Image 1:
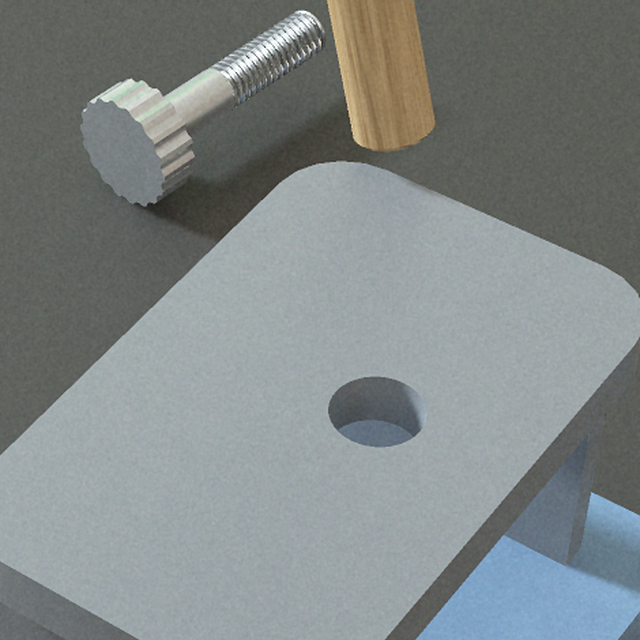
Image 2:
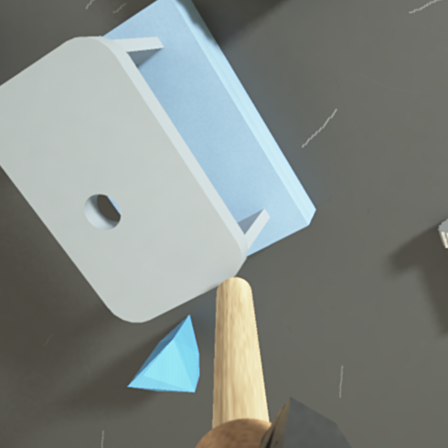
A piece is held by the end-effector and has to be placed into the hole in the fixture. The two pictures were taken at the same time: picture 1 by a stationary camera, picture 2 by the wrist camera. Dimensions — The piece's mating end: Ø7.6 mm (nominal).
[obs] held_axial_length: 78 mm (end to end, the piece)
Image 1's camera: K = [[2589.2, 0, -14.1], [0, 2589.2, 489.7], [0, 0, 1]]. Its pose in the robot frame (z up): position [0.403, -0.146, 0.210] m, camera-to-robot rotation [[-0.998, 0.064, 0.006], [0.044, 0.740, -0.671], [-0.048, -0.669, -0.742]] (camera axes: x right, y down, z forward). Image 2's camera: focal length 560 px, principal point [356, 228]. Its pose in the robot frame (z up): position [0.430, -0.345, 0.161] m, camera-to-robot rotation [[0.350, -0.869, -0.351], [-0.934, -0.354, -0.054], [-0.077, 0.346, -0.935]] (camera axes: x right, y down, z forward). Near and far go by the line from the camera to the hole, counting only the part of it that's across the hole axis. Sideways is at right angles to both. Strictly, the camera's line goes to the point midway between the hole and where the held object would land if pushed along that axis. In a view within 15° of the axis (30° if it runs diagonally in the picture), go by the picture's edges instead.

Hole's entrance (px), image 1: [377, 411]
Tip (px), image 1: [395, 134]
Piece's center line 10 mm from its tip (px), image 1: [377, 38]
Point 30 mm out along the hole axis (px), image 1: [402, 141]
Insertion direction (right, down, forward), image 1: [0.05, 0.67, 0.74]
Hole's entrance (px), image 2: [102, 212]
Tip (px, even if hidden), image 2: [234, 292]
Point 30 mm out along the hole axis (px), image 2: [14, 267]
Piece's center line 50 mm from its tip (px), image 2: [240, 419]
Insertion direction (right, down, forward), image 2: [0.08, -0.35, 0.93]
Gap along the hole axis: 2 mm
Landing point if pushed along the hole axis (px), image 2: [236, 288]
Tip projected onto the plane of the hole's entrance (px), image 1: [393, 152]

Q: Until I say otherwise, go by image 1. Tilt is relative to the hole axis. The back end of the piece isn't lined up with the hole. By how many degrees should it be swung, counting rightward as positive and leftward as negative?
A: +14°

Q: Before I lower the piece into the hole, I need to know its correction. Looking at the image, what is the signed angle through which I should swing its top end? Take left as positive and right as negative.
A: -14°

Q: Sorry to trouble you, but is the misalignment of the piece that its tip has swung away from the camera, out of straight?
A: No

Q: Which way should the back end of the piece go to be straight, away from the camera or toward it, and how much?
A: Toward the camera, 12 degrees.

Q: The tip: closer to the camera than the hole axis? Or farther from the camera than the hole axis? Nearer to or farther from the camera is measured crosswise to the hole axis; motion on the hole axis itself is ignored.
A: Farther

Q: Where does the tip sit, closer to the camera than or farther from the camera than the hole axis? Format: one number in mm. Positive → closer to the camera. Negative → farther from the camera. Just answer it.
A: -34

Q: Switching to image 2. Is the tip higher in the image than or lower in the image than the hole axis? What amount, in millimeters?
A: Lower, 33 mm
